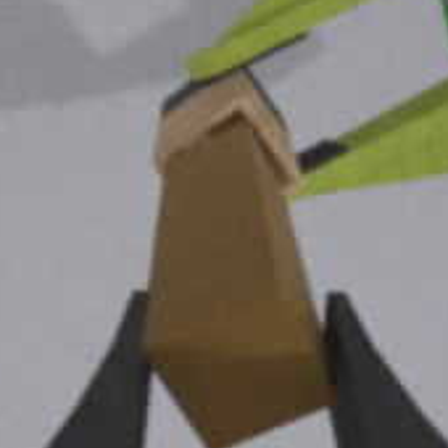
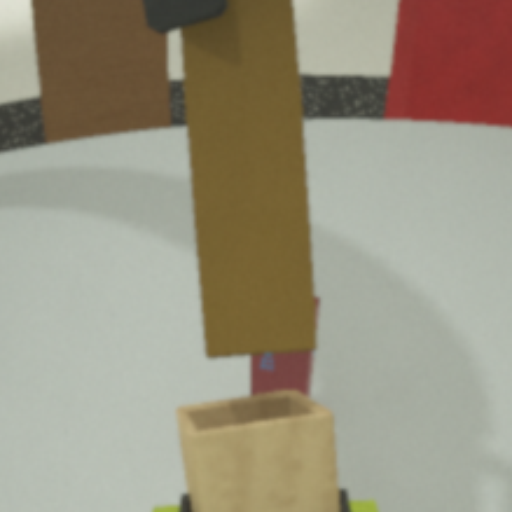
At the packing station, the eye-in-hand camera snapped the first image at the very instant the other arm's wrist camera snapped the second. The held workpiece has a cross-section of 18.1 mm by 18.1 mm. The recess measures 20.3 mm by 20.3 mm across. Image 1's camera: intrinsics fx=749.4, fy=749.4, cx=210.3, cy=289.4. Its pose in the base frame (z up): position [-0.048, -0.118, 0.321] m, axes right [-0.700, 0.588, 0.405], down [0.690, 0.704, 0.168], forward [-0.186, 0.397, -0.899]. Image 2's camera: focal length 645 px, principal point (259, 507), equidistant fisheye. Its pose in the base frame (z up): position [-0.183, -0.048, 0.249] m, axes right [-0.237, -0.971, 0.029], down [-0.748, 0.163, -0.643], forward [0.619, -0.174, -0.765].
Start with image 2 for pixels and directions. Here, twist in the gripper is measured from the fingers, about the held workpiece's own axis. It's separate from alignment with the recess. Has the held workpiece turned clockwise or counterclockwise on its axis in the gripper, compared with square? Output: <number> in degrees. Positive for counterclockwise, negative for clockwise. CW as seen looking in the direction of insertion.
28
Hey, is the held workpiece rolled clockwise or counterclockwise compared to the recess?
Clockwise
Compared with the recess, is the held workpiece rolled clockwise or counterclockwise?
Clockwise
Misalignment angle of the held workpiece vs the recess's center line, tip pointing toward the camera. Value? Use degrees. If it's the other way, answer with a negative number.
-1
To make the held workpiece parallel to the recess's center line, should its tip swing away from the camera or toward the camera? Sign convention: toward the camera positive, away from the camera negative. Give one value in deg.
1
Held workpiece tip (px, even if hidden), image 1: (225, 179)
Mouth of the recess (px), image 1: (228, 173)
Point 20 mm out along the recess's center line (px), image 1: (231, 210)
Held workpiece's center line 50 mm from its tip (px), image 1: (235, 296)
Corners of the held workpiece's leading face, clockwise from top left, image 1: (168, 162), (245, 123), (281, 196), (207, 232)
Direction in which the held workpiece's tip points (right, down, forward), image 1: [-0.01, -0.46, 0.89]
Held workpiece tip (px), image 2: (258, 347)
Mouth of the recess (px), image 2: (248, 408)
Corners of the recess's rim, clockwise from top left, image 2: (186, 406), (288, 391), (320, 411), (200, 429)
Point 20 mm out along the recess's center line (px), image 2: (236, 297)
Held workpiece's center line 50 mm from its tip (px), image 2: (237, 68)
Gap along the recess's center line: 11 mm
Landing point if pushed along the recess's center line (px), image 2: (264, 407)
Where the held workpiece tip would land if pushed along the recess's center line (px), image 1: (224, 161)
